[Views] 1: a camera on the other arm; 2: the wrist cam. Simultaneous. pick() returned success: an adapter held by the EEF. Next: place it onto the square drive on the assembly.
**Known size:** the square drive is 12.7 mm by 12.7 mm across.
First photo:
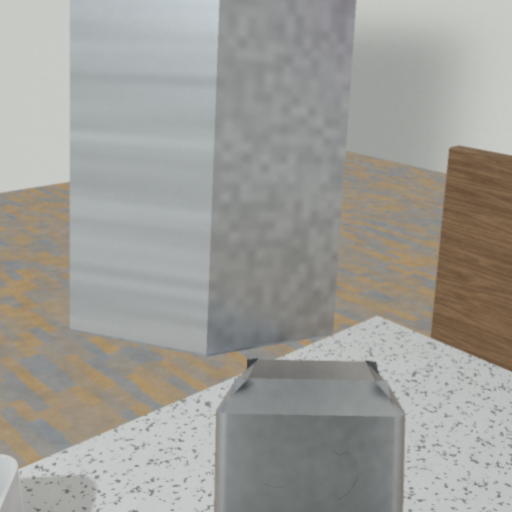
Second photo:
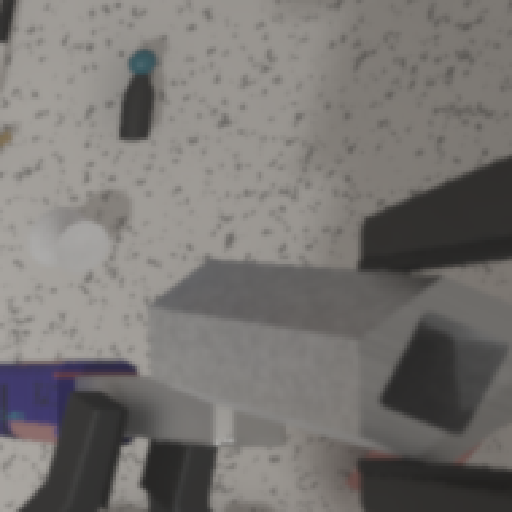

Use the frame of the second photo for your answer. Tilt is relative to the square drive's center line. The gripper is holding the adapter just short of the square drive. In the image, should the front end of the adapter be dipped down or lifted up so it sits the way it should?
down
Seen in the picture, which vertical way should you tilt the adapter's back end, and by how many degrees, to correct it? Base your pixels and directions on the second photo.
Up, 10°
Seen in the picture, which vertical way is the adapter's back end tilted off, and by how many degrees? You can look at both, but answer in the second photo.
Down, 10°
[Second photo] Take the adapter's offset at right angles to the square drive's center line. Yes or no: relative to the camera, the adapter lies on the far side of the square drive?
No
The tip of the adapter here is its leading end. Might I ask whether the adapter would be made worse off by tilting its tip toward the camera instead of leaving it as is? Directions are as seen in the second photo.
Yes
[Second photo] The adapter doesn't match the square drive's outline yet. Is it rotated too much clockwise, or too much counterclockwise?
It's rotated too much clockwise.
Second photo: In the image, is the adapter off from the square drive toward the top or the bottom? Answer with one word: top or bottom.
top
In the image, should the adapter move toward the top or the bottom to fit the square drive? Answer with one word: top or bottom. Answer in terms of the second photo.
bottom
